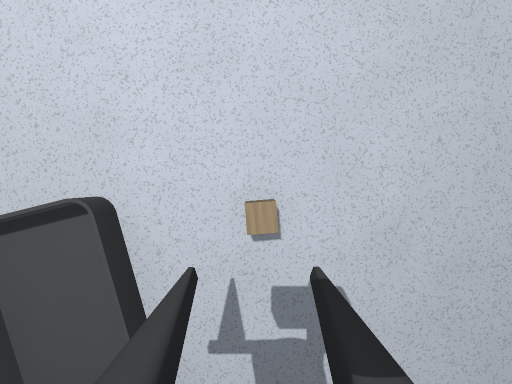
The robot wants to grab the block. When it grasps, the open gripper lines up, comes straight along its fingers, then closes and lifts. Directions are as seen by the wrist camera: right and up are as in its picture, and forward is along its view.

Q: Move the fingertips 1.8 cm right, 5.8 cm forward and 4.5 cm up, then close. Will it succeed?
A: Yes

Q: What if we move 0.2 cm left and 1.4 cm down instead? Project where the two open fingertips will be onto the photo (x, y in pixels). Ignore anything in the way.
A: (193, 295) and (308, 294)

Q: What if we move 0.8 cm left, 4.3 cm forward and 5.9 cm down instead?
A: (203, 320) and (286, 319)

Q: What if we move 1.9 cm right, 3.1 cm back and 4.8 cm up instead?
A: (217, 193) and (374, 193)

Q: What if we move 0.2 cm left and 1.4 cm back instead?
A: (184, 283) and (315, 282)

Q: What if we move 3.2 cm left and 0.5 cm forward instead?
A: (148, 269) and (259, 268)
